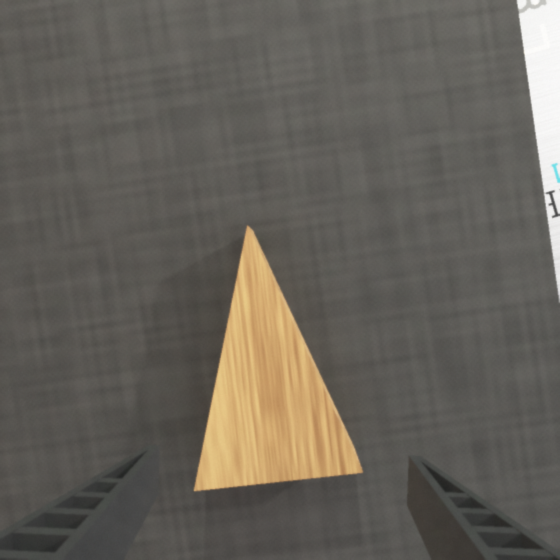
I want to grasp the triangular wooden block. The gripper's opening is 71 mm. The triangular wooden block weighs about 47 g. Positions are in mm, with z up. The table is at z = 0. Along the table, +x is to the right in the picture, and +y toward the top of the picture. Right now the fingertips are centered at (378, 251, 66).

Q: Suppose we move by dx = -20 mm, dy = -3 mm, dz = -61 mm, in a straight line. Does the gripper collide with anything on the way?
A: Yes.

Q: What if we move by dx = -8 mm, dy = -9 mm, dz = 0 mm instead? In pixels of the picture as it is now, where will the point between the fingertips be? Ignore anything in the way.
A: (253, 506)

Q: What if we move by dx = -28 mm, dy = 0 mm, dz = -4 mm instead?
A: (186, 468)

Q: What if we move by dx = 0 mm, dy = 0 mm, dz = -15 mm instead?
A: (283, 455)

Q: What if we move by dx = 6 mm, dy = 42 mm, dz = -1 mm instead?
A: (304, 328)

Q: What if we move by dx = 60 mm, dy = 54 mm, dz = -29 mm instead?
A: (459, 283)

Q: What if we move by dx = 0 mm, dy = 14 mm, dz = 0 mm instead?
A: (282, 424)

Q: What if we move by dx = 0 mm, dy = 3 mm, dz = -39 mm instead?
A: (285, 420)

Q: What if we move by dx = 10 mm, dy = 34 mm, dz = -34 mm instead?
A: (311, 340)
